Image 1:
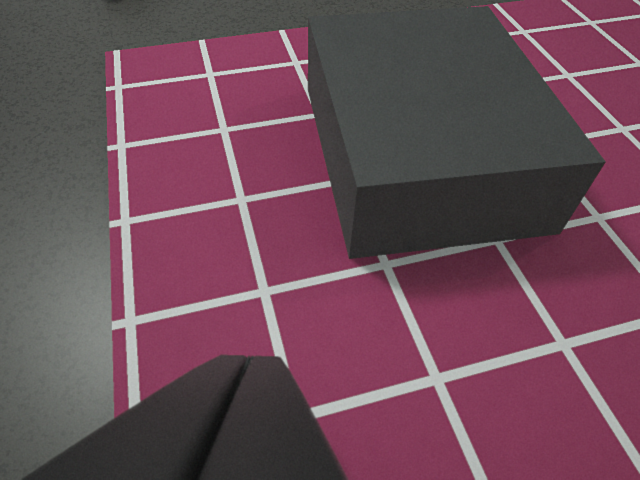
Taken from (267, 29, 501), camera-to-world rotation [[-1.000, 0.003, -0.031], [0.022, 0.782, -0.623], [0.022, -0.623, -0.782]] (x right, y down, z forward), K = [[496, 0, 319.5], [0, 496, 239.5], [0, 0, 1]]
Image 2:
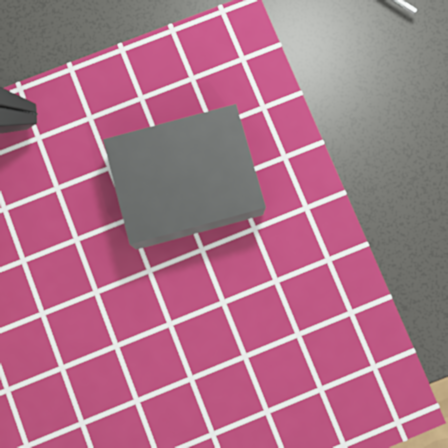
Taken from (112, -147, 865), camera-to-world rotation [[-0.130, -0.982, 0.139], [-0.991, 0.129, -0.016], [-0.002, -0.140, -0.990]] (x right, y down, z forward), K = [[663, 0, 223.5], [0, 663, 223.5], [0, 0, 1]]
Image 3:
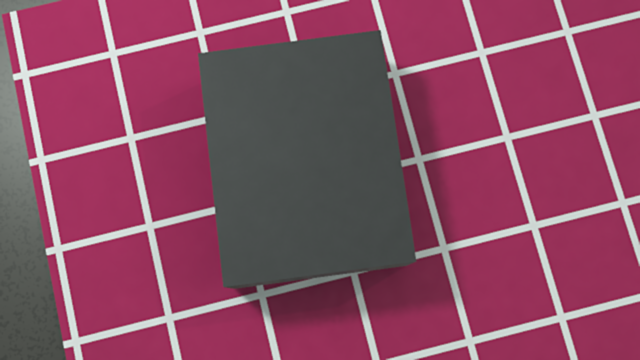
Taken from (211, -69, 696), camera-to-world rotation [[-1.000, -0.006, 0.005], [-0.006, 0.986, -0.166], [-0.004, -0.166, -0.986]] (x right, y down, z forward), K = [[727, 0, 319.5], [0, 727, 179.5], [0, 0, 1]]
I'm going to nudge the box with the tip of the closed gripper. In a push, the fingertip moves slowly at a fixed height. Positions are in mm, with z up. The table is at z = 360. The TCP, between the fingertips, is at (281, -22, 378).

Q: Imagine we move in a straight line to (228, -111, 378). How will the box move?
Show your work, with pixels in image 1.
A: The push goes from (250, 385) to (409, 150).
In image 1, it goes mostly up.
The center of mass is at (426, 118).
The push's line passes through the center of mass.
Pushing up, through the center of mass, slides it with almost no turn.
Answer: It slides along with almost no turn.

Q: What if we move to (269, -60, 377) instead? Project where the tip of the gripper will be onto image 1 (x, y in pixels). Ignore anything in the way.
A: (299, 264)

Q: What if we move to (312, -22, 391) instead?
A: (113, 366)
